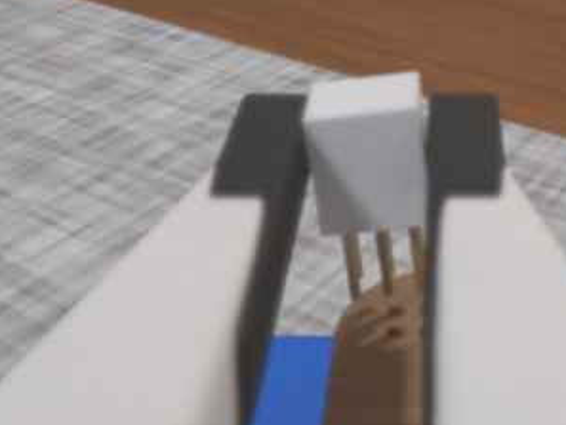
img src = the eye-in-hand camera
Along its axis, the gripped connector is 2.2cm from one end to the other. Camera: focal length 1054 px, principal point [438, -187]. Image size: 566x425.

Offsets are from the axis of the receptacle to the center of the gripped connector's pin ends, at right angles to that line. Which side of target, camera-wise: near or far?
Far.
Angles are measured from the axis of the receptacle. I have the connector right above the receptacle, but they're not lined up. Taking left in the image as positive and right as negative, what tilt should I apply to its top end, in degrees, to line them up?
-7.0°
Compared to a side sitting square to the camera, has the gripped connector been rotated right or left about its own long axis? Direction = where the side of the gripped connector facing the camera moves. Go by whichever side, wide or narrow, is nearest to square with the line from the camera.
left
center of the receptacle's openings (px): [426, 320]
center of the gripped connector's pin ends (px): [389, 282]
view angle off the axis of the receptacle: 53.7°
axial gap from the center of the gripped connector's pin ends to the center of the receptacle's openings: 3.3 mm
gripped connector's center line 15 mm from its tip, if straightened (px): [388, 153]
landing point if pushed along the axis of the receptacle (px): [390, 309]
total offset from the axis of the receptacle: 4.3 mm
